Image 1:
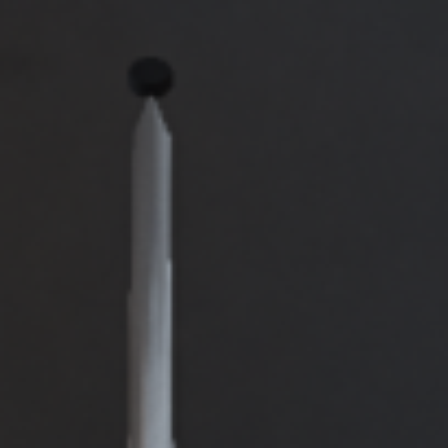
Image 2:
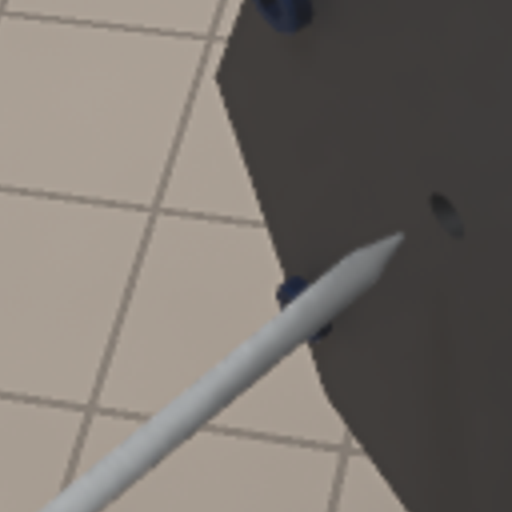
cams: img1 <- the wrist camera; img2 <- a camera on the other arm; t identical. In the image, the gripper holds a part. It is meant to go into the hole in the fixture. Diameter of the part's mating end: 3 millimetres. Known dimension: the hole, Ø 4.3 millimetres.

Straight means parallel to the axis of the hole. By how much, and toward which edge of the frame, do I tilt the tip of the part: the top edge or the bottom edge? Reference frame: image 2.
6° toward the bottom edge
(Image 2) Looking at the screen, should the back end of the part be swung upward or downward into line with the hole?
upward
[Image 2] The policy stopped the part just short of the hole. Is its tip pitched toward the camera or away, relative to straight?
Its tip is pitched away from the camera.
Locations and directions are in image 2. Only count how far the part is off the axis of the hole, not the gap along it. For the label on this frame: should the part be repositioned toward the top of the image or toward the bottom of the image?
Bottom
